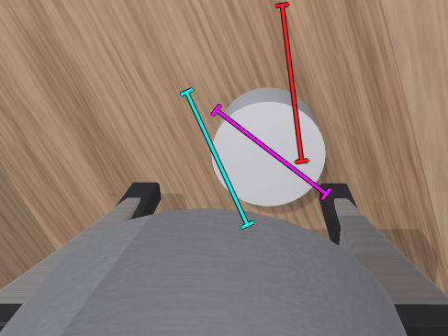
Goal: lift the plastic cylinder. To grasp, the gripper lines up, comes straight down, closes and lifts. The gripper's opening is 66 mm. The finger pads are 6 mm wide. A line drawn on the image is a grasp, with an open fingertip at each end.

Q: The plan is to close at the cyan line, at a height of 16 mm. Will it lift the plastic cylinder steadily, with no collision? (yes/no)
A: no
